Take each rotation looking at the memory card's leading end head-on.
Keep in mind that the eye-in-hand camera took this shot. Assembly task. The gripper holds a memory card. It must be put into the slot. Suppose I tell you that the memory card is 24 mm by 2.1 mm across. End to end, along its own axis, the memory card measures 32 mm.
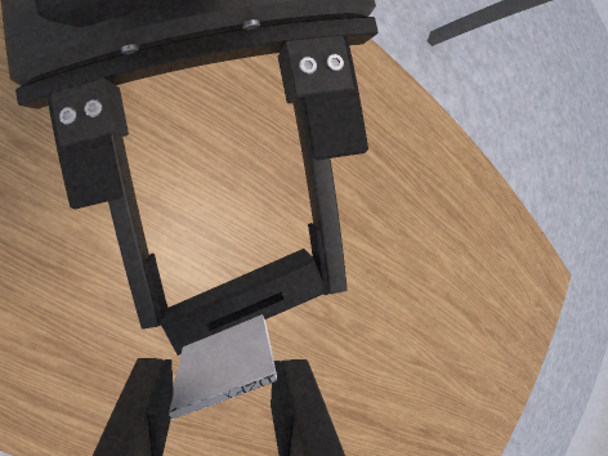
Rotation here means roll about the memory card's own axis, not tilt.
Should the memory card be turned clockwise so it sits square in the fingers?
No
